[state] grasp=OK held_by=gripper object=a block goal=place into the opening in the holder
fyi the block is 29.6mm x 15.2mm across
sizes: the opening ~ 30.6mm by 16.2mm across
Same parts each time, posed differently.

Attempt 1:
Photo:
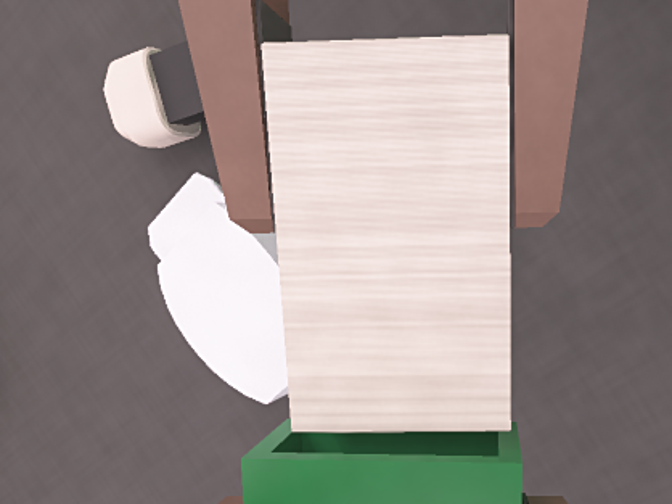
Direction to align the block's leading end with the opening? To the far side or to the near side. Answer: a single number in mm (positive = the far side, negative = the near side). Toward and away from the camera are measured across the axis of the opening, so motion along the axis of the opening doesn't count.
-1
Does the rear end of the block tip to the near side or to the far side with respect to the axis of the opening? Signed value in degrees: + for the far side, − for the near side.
-3
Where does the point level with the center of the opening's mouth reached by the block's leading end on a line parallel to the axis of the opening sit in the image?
(406, 436)
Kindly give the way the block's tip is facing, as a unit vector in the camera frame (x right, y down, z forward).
[0.02, 0.97, 0.23]
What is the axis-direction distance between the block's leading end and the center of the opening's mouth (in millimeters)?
3 mm

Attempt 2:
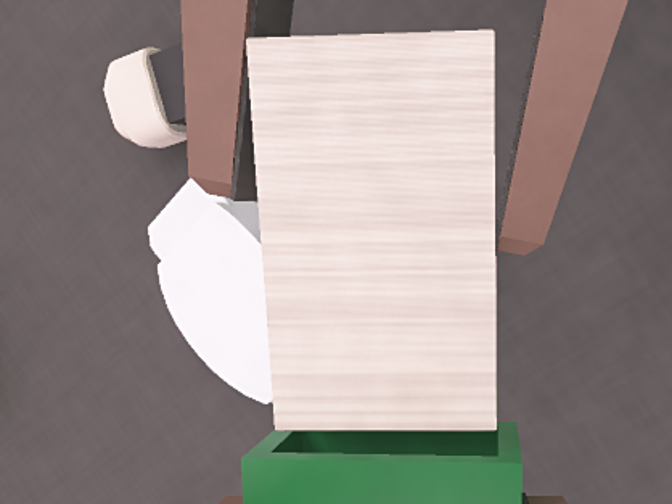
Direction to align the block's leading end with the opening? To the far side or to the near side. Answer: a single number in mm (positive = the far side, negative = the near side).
0
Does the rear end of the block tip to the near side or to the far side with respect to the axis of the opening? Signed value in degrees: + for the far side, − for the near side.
-2
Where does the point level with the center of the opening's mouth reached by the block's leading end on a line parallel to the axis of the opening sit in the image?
(392, 438)
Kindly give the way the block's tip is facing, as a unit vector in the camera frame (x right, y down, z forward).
[0.02, 0.98, 0.21]
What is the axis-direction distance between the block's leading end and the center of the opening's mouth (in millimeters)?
3 mm

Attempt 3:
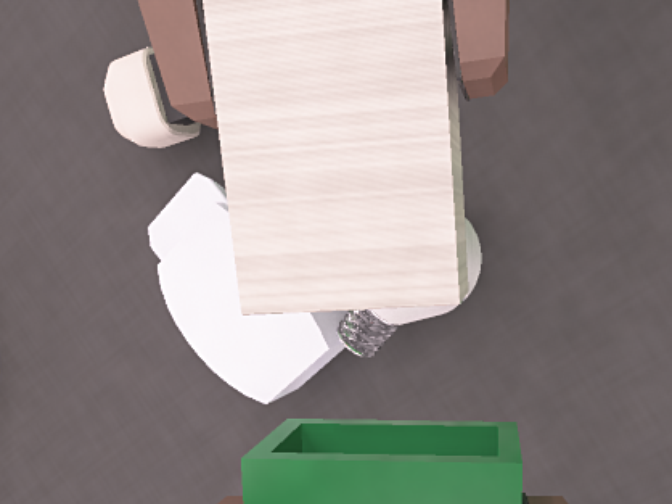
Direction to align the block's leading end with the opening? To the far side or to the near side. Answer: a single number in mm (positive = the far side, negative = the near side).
-3
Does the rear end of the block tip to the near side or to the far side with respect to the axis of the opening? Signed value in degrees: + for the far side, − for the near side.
-1
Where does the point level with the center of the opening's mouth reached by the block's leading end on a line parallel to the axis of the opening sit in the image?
(364, 433)
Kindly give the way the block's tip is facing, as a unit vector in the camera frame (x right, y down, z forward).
[0.06, 0.98, 0.21]
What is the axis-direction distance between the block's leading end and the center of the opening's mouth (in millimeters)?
19 mm

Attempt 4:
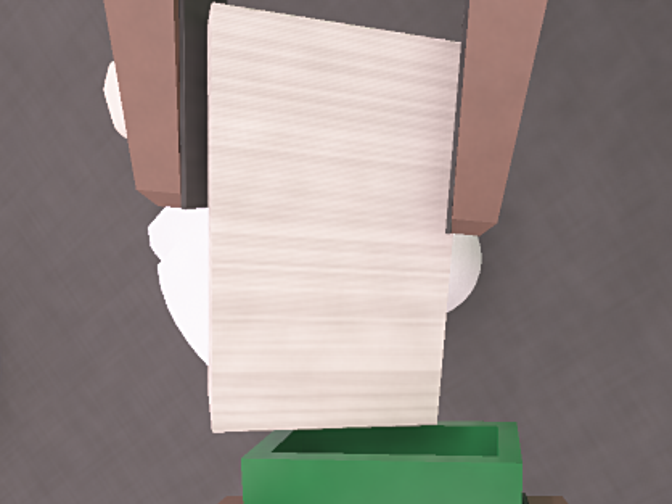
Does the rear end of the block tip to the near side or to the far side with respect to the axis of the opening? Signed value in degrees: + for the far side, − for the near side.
-5
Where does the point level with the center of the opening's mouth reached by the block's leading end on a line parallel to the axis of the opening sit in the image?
(321, 440)
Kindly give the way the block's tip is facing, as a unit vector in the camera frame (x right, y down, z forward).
[-0.09, 0.96, 0.27]
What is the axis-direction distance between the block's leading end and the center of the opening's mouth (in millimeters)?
4 mm

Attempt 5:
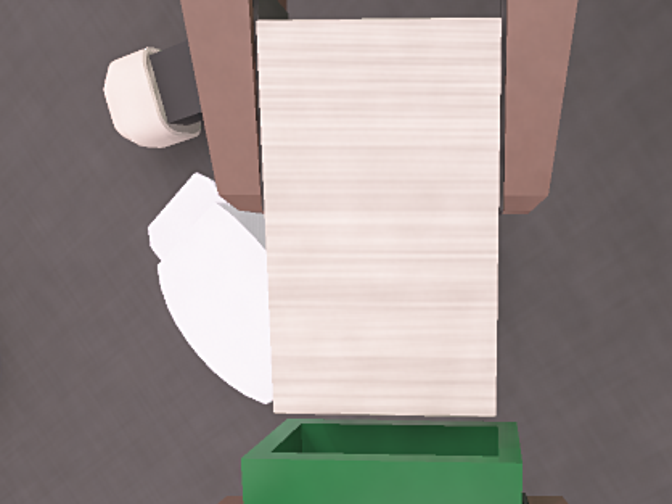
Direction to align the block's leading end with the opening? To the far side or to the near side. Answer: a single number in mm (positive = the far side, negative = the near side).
0
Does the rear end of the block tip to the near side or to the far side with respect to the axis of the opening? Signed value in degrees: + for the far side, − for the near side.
0
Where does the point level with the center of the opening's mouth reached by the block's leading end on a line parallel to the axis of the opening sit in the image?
(391, 438)
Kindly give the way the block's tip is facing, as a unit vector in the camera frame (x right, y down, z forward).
[0.00, 0.98, 0.19]
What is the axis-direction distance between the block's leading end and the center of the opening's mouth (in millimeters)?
5 mm

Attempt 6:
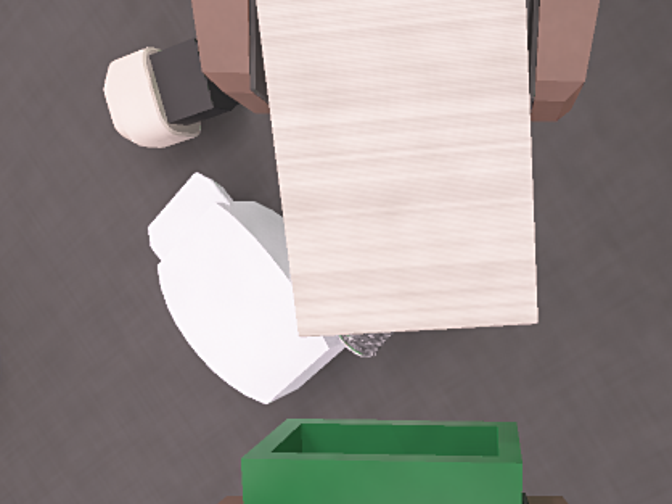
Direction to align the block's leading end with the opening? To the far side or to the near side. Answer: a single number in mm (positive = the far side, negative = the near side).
5
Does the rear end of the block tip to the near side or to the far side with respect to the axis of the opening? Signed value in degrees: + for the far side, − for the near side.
-4
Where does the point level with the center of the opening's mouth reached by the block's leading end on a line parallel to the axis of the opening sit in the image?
(423, 447)
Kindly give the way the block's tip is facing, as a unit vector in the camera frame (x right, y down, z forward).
[0.07, 0.96, 0.26]
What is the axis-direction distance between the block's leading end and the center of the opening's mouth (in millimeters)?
18 mm

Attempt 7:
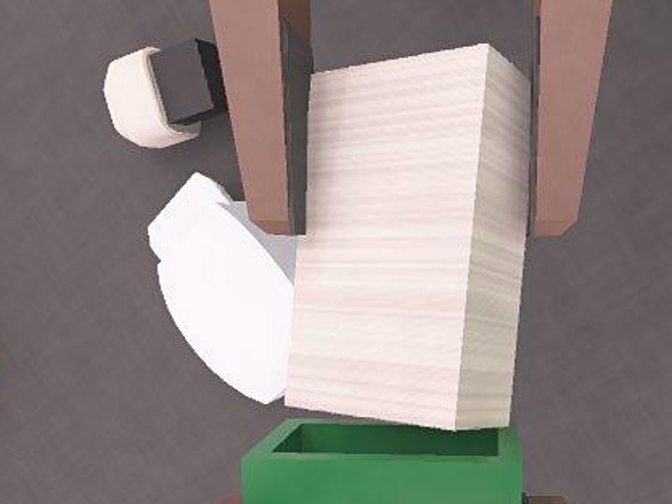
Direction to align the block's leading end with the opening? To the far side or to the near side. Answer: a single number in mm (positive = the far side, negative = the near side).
-2
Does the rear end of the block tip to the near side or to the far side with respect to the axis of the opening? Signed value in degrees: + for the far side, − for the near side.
9
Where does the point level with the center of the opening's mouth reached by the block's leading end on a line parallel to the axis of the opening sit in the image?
(395, 434)
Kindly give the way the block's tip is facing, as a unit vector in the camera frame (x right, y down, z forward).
[-0.09, 1.00, 0.03]
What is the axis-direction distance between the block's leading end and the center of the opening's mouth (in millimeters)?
3 mm

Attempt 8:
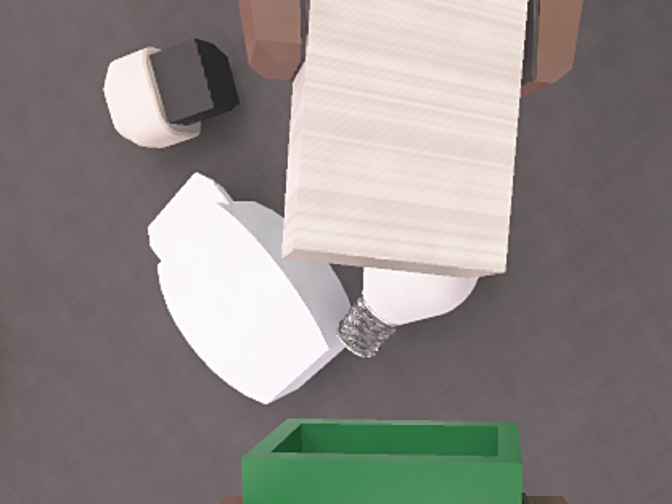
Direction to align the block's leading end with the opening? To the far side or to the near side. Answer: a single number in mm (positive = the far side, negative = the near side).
-6
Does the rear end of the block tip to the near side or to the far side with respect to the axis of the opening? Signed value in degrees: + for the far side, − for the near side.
7
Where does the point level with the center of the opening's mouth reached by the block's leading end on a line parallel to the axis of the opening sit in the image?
(393, 428)
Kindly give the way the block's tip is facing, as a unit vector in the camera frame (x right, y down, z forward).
[-0.08, 1.00, 0.06]
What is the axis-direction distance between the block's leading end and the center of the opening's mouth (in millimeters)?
24 mm
